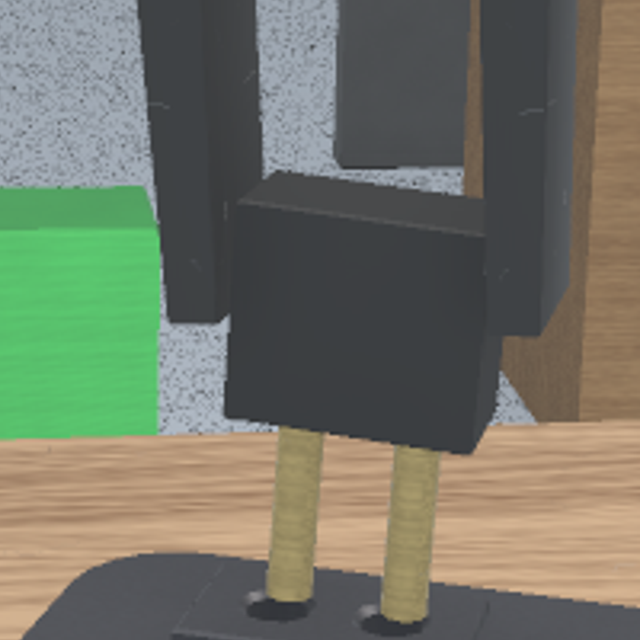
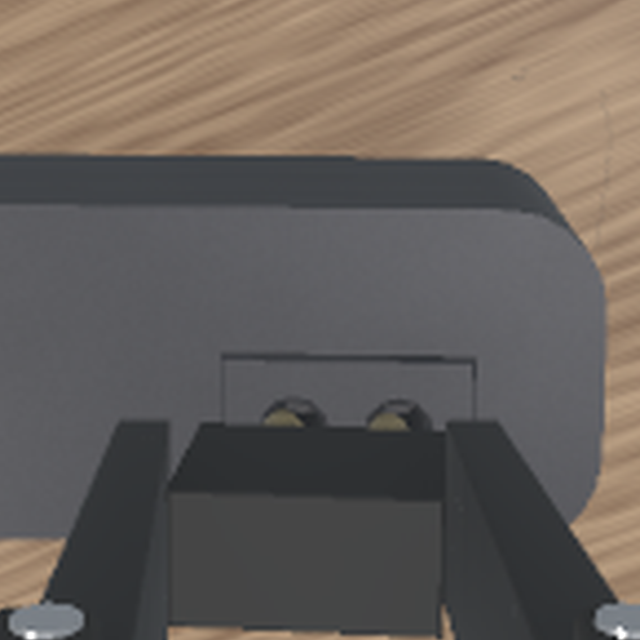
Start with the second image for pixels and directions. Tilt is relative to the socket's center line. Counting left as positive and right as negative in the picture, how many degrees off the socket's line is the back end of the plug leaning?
3°
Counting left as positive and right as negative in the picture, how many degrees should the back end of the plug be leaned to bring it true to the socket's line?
-3°
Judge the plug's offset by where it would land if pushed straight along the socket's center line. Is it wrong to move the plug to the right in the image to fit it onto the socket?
No
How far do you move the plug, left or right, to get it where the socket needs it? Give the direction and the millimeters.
1.3 mm right
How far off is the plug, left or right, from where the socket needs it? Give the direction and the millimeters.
1.3 mm left
